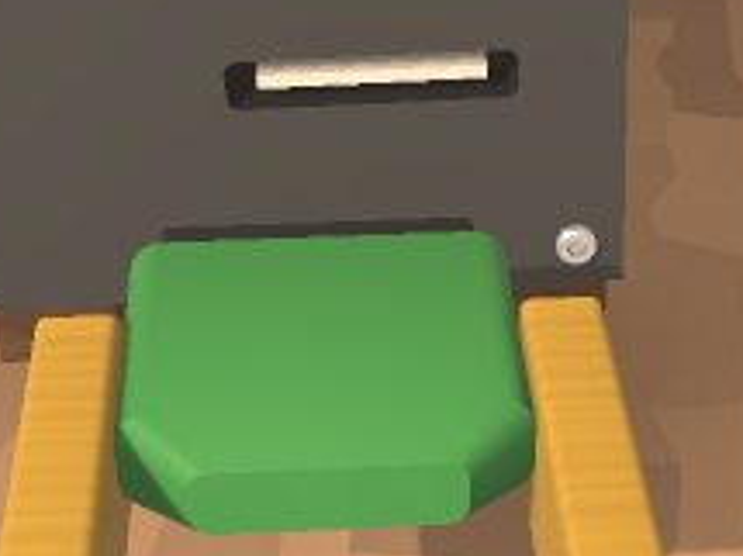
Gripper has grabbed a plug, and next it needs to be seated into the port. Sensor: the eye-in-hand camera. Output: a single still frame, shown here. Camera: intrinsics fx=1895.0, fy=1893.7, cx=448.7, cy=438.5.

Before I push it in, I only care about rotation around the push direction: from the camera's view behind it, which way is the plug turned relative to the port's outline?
Clockwise

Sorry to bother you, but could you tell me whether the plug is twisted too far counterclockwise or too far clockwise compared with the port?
Clockwise

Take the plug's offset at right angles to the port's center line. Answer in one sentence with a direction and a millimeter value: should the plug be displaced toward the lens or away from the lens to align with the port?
It should be displaced 5.9 mm toward the lens.

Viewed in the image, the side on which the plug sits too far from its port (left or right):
Left

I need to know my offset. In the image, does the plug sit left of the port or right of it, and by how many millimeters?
Left of it, 5.1 mm

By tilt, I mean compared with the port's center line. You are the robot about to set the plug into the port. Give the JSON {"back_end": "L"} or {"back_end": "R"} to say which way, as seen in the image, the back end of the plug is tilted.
{"back_end": "R"}

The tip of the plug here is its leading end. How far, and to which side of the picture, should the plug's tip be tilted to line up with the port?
3° to the right
